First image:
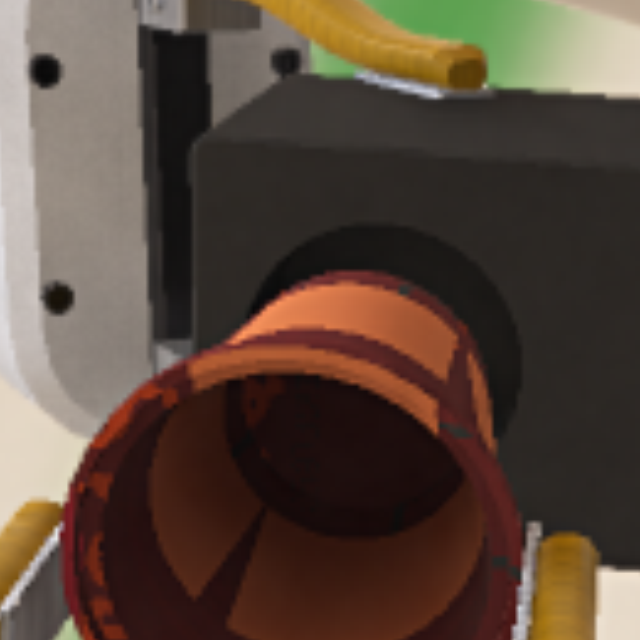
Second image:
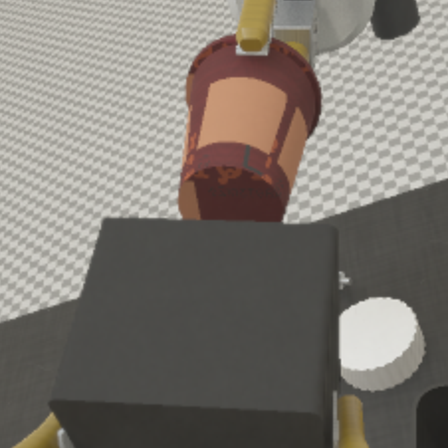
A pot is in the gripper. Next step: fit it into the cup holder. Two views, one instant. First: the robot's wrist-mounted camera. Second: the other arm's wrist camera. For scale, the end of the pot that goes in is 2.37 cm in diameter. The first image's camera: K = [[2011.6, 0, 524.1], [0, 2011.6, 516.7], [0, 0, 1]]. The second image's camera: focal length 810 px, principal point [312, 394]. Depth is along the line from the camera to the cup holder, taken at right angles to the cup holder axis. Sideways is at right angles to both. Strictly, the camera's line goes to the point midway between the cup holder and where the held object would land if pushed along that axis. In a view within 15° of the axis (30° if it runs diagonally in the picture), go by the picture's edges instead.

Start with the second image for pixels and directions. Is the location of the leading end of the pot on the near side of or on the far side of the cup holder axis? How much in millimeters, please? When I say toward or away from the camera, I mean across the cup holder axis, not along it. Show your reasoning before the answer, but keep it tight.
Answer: The second image: tip at [230, 209], cup holder at [235, 290]
The first image: tip at [360, 395], cup holder at [381, 363]
Let g be the gap along the axis, d the offset away from the second image's camera, and s the offset to the right in the second image
s ≈ -3.9 mm
In the second image it looks 17.4 mm out along the axis: 0.78 g - 0.62 d - 0.01 s = 17.4
In the first image it looks -0.1 mm across the axis (right is positive): 0.74 d + 0.67 s = -0.1
Solving: g = 25.0 mm, d = 3.4 mm
So: far side, 3.4 mm
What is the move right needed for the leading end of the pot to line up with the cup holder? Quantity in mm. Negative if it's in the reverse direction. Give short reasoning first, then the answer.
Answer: Tip at [230, 209], cup holder at [235, 290]
Gap along the axis ≈ 24.7 mm
Pushed straight in, it lands at [214, 296]
Its miss has a component of 19.0 px left
Scale that way ≈ 4.93 px/mm
Offset = 19.0 / 4.93 = 3.9 mm
So: 3.9
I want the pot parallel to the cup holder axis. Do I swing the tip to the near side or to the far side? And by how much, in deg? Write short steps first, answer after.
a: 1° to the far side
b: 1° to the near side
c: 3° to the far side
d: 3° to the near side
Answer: Tip at [230, 209]
30 mm back along its center line: [248, 125]
If it were straight, that would be at [247, 119]
The difference has a component of 6.0 px to the far side
At about 3.29 px/mm, that's 6.0 / 3.29 = 1.8 mm
Its rear end leans asin(1.8 / 30) = 3° that way, so its tip points to the near side
So: c
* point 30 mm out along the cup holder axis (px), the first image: [323, 458]
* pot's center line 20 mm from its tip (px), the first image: [331, 469]
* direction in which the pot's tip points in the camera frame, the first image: [0.05, -0.37, 0.93]
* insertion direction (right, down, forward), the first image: [0.11, -0.36, 0.93]
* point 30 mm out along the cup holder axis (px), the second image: [252, 185]
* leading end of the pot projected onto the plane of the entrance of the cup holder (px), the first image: [404, 323]
